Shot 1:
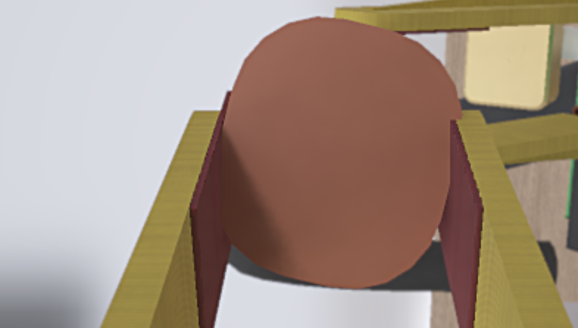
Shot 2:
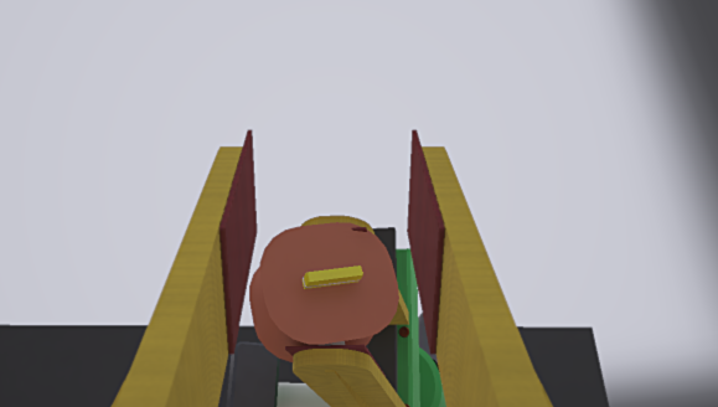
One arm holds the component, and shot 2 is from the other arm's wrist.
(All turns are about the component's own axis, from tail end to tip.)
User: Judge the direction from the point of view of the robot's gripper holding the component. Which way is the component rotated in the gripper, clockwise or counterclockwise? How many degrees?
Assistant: Clockwise, 14 degrees

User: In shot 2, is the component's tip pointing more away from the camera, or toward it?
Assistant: Toward

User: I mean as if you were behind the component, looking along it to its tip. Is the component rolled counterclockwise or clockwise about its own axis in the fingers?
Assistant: Clockwise
